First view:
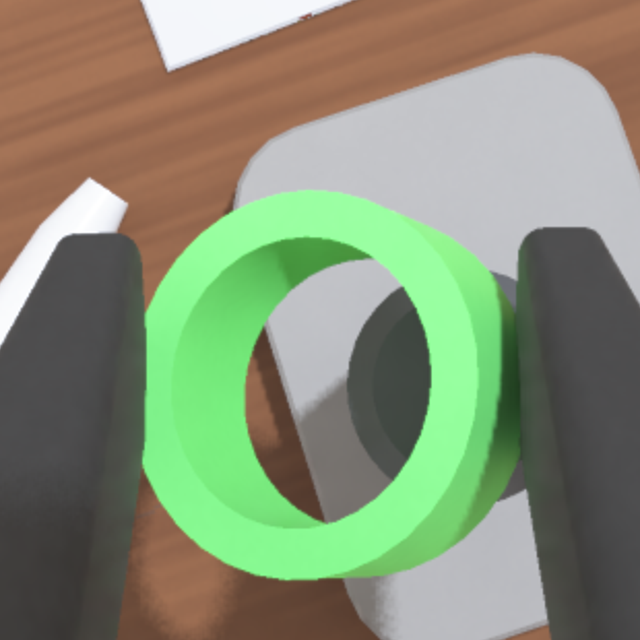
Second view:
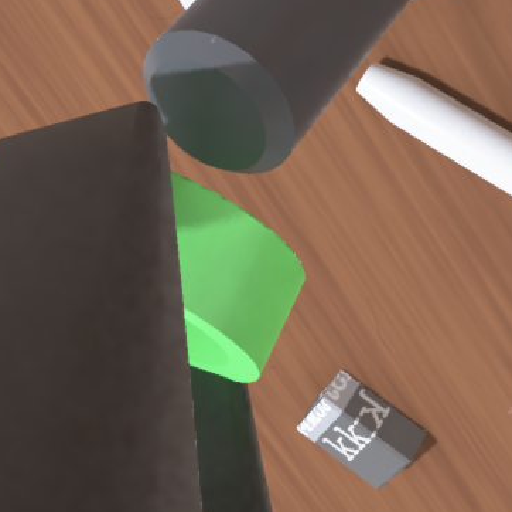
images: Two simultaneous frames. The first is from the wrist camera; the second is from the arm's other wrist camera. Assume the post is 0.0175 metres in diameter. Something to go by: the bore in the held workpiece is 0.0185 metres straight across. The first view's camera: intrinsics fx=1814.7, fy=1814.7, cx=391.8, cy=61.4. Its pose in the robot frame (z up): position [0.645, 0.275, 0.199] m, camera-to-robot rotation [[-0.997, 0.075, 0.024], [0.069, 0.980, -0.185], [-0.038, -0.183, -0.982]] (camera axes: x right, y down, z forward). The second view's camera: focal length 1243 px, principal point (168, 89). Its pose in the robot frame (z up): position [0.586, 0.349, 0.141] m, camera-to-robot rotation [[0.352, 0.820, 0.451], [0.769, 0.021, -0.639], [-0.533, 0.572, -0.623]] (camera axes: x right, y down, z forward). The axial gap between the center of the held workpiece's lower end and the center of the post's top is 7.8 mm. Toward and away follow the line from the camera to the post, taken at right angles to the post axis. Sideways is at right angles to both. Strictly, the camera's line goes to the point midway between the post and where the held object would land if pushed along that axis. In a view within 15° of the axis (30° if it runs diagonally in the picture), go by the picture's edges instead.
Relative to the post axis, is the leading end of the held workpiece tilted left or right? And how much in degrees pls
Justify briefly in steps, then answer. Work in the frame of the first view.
Leading end at (363, 392)
10 mm back along its center line: (300, 380)
If it were straight, that would be at (354, 391)
The difference has a component of 55.1 px left
At about 15.61 px/mm, that's 55.1 / 15.61 = 3.5 mm
Its rear end leans asin(3.5 / 10) = 20° that way, so its leading end points right
So: 20 degrees right

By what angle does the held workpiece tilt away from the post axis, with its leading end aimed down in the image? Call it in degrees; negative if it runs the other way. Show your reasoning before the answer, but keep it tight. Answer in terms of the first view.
Leading end at (363, 392)
10 mm back along its center line: (300, 380)
If it were straight, that would be at (354, 391)
The difference has a component of 11.2 px up in the image
At about 15.89 px/mm, that's 11.2 / 15.89 = 0.7 mm
Its rear end leans asin(0.7 / 10) = 4° that way, so its leading end points down in the image
So: 4
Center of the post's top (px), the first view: (464, 385)
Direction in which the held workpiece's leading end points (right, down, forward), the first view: [0.39, 0.24, 0.89]
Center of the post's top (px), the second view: (206, 116)
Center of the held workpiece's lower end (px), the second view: (189, 222)
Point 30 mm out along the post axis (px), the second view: (21, 327)
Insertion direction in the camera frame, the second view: [0.53, -0.57, 0.62]
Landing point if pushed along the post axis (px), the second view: (230, 172)
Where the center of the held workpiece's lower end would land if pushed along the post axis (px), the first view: (368, 392)
